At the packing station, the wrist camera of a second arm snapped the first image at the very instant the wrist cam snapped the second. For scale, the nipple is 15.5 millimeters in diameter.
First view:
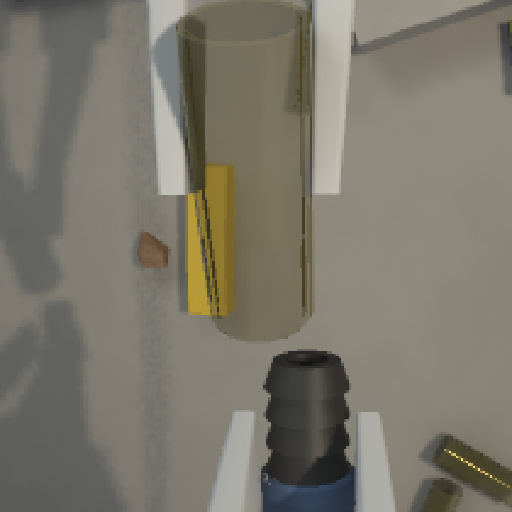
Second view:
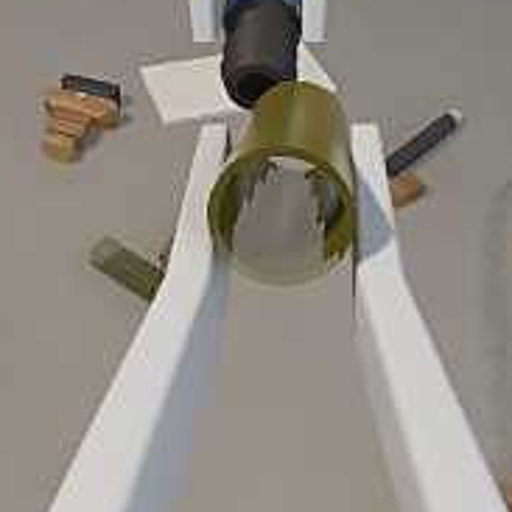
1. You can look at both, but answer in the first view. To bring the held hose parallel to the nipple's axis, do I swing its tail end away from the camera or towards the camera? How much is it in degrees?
31 degrees away

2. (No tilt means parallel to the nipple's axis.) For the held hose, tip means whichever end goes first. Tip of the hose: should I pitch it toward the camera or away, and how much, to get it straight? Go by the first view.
Toward, 31°

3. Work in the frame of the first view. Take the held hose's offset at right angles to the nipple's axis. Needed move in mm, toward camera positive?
3 mm

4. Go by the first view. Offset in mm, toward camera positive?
-3 mm

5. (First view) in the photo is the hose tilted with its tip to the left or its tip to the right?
right
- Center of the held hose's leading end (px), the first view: (261, 306)
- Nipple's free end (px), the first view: (306, 359)
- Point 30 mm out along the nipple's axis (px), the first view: (306, 187)
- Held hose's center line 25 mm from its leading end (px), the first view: (253, 188)
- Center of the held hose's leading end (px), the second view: (298, 129)
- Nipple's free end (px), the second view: (257, 88)
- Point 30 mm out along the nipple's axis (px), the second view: (246, 205)
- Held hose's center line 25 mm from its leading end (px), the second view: (291, 162)
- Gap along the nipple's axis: 9 mm
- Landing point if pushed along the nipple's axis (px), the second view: (299, 98)
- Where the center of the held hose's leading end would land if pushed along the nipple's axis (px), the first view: (262, 354)

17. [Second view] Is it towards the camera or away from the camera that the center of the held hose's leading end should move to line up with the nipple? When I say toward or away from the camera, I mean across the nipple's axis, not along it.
Towards

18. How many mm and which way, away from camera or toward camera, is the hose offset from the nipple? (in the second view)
2 mm away from the camera.

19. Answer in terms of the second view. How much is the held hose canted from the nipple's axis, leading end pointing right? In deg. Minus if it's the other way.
3
